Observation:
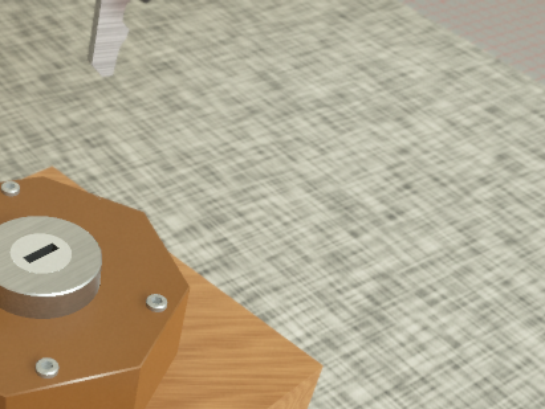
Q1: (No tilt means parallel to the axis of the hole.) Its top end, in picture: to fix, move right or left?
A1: left

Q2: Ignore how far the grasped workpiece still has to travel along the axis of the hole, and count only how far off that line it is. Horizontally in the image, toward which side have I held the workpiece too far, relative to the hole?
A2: The right.

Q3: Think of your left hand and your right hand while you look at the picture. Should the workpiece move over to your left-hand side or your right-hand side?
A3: It should move over to the left-hand side.

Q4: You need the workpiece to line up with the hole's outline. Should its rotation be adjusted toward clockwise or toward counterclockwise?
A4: It should be adjusted toward counterclockwise.

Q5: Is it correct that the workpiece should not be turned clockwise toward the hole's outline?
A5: Yes

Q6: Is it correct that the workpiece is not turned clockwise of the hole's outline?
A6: No

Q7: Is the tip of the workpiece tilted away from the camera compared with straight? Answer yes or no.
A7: no

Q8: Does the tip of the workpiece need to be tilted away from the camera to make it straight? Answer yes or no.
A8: yes

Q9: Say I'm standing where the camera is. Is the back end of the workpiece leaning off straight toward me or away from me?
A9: Away

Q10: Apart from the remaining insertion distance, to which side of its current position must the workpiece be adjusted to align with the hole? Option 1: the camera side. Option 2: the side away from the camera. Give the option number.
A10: 1

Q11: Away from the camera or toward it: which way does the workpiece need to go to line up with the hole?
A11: toward
